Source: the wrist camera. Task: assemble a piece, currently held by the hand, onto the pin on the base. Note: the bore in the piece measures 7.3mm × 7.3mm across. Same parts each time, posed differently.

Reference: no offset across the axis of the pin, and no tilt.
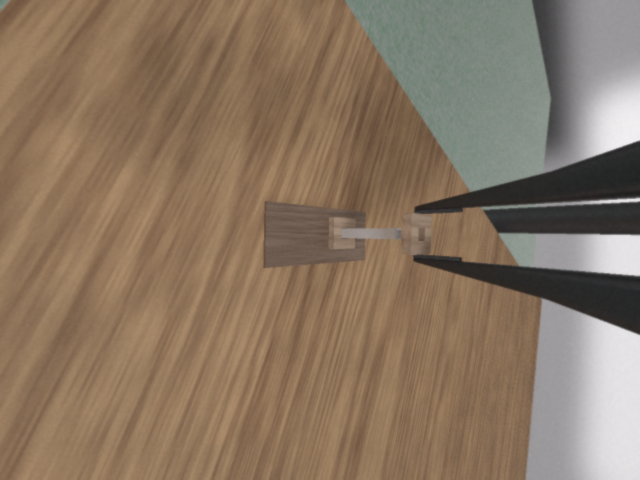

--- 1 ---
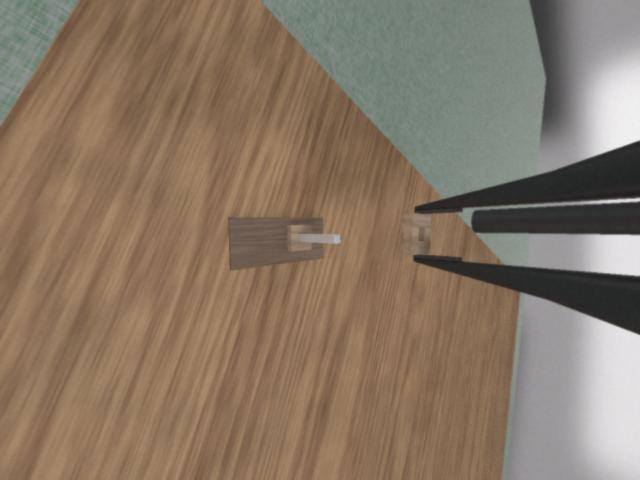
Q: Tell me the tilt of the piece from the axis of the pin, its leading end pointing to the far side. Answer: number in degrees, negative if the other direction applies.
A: -2
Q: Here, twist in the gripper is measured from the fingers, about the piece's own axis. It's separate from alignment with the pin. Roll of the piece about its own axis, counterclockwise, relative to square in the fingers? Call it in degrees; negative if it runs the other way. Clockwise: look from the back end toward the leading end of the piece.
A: 0
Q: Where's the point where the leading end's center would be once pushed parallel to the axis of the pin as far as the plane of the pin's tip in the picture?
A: (337, 233)
